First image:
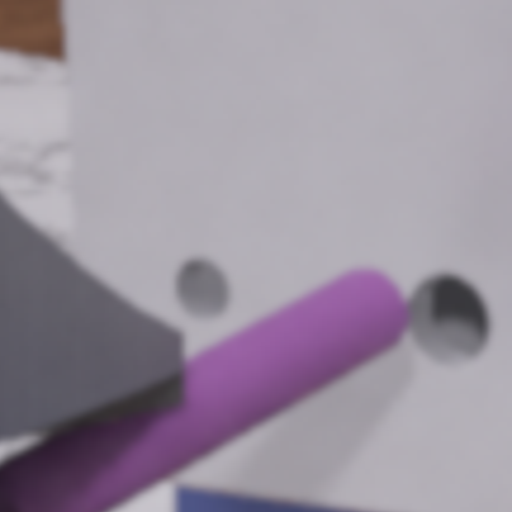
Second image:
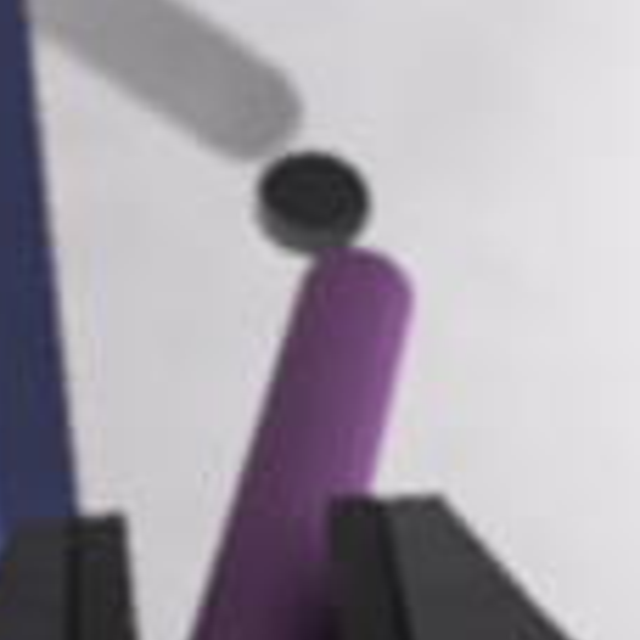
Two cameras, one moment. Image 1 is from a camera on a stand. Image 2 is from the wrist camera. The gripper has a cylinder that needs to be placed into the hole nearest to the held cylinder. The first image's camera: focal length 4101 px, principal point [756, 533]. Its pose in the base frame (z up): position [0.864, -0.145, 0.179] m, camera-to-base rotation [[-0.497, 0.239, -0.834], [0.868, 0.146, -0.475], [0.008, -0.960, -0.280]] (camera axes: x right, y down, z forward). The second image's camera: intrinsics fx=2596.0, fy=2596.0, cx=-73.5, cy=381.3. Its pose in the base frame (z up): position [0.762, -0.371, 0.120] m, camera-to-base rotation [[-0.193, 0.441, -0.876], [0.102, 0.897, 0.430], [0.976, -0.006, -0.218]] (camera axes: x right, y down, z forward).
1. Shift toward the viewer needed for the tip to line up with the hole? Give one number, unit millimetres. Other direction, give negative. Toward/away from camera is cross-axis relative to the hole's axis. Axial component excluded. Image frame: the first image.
-1.4
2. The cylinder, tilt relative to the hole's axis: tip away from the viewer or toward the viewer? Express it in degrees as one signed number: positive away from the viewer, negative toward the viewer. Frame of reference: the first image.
-2
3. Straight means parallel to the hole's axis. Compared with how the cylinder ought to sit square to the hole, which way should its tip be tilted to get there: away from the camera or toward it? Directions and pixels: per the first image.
Away from the camera
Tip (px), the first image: [369, 310]
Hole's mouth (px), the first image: [448, 319]
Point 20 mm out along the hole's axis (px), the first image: [306, 378]
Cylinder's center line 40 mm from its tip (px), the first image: [50, 490]
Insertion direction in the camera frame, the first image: [0.43, -0.25, 0.87]
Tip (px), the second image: [356, 297]
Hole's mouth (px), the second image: [311, 204]
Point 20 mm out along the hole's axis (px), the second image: [288, 375]
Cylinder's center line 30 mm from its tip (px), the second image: [269, 614]
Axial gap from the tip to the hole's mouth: 11.4 mm
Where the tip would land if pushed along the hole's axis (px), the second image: [364, 204]
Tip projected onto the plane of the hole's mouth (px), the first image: [448, 278]
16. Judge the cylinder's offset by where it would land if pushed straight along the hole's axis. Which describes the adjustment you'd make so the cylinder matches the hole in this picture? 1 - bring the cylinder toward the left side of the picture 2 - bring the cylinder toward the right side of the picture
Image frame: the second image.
1
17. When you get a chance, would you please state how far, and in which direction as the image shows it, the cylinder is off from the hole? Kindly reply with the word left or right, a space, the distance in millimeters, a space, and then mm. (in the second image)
right 3.1 mm
